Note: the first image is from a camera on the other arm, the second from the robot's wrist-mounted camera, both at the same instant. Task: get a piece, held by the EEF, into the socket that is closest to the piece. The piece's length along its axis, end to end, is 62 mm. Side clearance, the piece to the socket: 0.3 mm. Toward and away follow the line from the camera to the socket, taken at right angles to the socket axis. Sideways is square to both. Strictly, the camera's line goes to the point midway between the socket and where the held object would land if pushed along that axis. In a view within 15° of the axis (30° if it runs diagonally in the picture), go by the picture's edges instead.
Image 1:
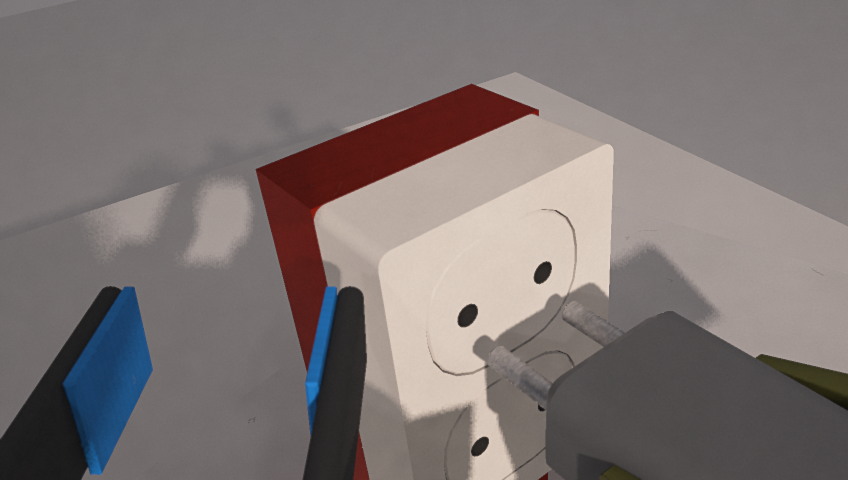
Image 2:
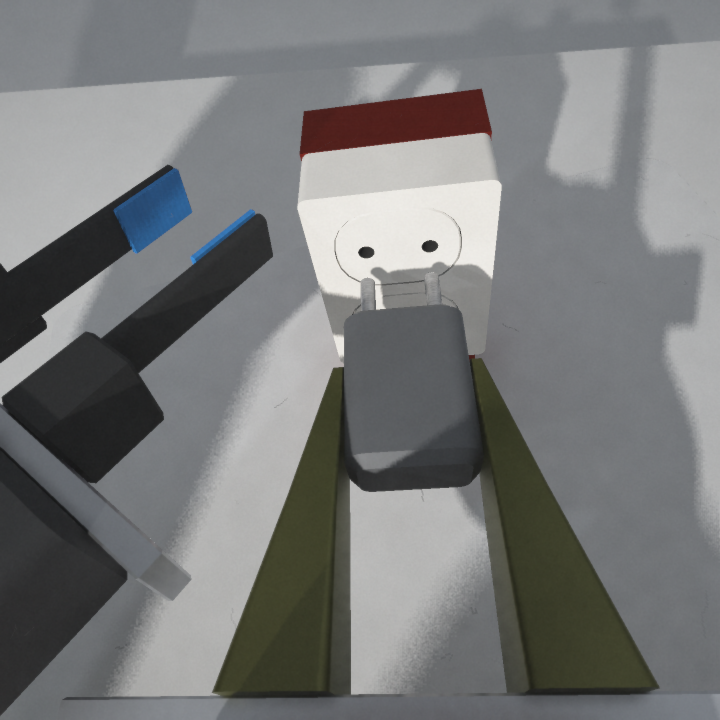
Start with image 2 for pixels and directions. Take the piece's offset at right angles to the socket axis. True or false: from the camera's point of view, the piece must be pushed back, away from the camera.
False
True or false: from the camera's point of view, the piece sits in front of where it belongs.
False
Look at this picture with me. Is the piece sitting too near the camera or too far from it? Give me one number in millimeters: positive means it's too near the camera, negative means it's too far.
-4.8 mm
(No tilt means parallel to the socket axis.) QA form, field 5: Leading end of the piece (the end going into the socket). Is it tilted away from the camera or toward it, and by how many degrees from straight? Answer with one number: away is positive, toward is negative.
-2°
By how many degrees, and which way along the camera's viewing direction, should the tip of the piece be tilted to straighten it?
2° away from the camera
